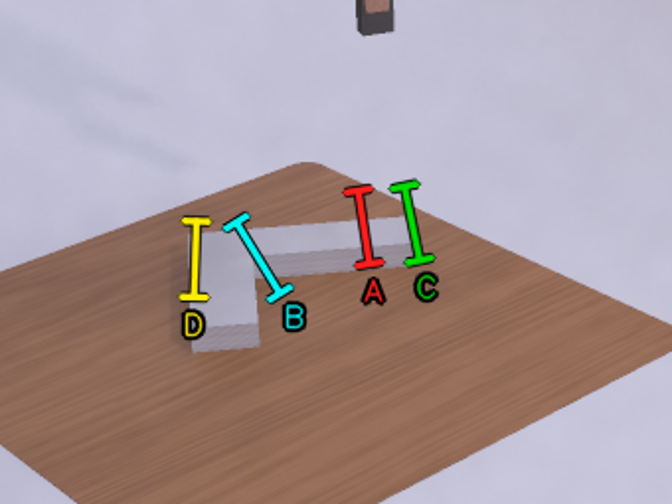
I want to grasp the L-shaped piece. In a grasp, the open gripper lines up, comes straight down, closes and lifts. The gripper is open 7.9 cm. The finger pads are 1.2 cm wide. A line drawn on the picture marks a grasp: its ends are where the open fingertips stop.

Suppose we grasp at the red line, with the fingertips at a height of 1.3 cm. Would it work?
No
